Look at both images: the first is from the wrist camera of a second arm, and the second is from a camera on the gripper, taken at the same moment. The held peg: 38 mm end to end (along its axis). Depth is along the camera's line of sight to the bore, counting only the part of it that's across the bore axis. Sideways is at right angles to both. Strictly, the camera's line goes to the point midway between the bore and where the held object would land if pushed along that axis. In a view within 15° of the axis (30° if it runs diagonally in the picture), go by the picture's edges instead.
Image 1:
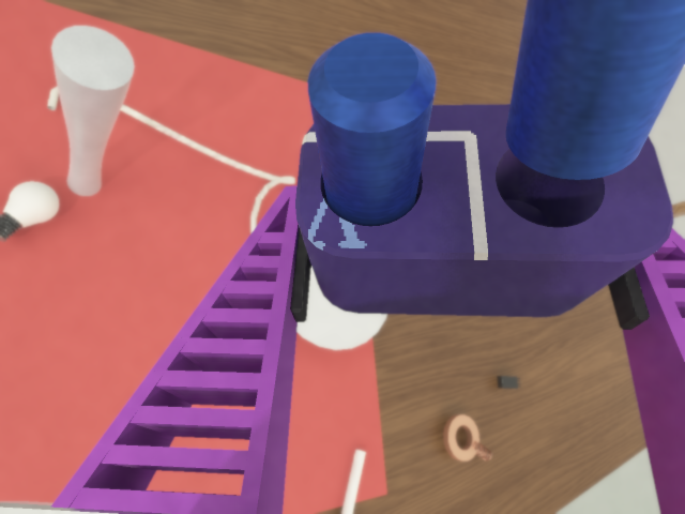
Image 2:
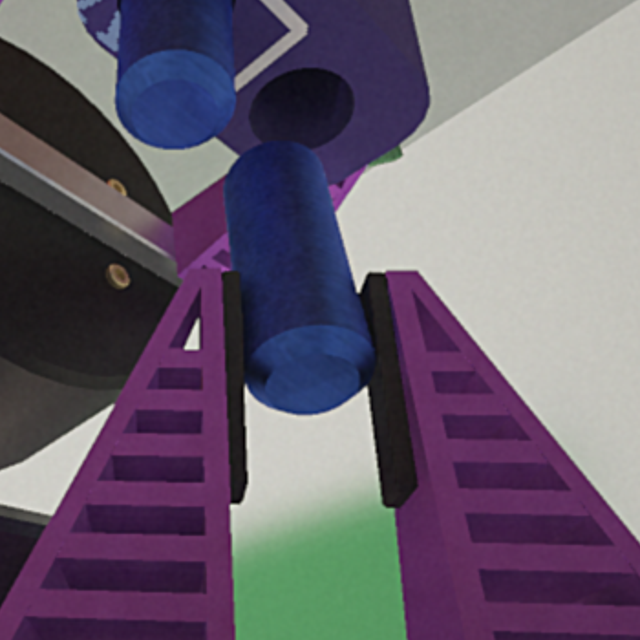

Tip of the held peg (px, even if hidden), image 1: (567, 147)
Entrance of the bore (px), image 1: (549, 180)
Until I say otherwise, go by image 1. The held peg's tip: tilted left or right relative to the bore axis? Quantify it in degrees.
Right, 12°
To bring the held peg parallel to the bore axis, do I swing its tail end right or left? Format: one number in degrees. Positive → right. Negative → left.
+12
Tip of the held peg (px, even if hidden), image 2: (271, 178)
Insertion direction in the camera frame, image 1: [0.06, 0.40, 0.92]
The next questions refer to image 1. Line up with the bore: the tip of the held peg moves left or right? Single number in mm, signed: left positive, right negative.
-0.5
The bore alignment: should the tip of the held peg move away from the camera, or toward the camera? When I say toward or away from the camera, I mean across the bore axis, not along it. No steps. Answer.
Away
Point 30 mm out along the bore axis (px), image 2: (318, 279)
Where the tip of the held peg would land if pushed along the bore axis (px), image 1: (530, 203)
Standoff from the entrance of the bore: 12.3 mm
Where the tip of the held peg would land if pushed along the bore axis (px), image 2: (267, 115)
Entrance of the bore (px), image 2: (301, 112)
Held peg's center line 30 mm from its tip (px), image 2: (301, 330)
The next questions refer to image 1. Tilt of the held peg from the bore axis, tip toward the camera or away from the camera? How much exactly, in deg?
Toward, 4°
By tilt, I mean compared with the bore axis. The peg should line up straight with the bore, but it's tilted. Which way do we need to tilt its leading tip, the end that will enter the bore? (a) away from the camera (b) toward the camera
a
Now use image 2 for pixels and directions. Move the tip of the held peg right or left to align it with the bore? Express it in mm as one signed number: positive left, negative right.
-4.8
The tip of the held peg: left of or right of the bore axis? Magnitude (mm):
Left, 4.8 mm
